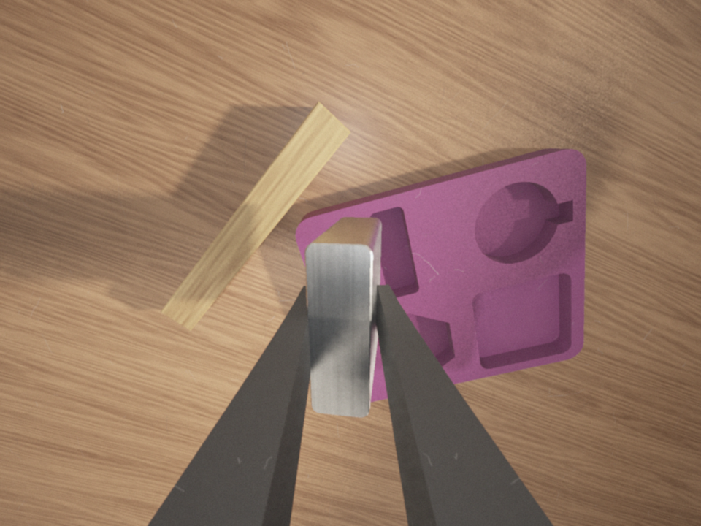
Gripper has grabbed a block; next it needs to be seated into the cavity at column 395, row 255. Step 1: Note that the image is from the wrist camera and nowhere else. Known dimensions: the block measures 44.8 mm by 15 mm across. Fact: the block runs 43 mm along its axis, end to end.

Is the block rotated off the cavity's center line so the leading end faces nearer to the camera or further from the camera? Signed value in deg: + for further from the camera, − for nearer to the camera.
8
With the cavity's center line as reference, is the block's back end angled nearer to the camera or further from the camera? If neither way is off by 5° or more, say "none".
Nearer
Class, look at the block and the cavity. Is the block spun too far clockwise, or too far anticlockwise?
clockwise
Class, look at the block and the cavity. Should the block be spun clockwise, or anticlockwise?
anticlockwise
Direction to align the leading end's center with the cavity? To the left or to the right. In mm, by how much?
Right, 17 mm
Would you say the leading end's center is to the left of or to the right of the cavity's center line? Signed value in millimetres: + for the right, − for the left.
-17
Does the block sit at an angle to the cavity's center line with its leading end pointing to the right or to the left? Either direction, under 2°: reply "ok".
Right
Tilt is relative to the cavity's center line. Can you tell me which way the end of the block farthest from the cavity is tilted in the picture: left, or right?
Left
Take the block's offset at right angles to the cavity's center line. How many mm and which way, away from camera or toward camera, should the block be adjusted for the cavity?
11 mm away from the camera.
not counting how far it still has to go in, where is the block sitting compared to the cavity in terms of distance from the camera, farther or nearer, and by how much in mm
nearer, 11 mm
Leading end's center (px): [359, 278]
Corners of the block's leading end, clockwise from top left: [338, 216], [381, 217], [378, 335], [339, 332]
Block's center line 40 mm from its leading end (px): [340, 332]
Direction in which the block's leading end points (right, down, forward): [0.14, -0.28, 0.95]
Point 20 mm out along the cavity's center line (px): [402, 271]
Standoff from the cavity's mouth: 39 mm
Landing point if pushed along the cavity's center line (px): [355, 245]
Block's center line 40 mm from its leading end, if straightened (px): [366, 346]
